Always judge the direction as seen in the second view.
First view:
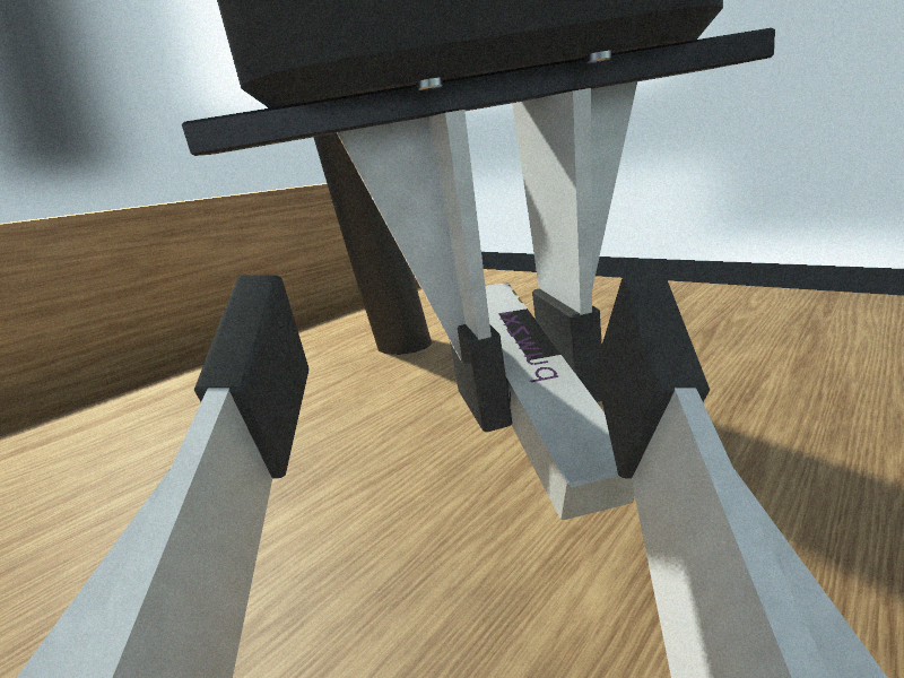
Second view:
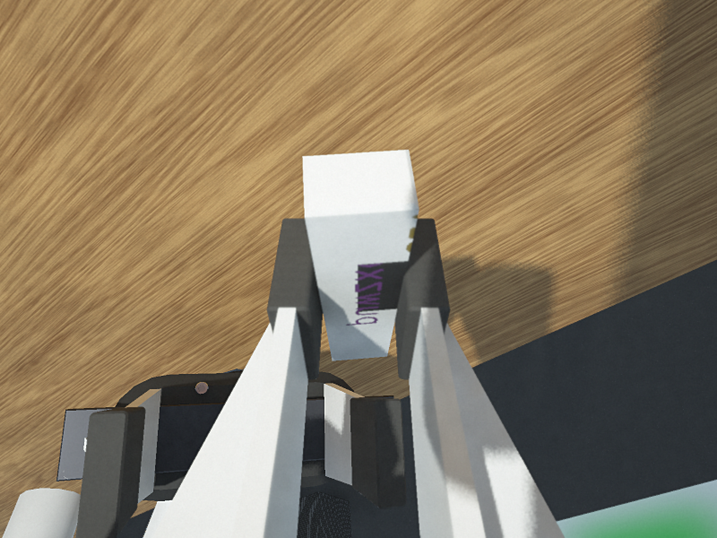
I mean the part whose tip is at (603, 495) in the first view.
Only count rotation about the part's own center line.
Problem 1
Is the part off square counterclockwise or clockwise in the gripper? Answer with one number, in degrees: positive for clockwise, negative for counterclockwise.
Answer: -4.8
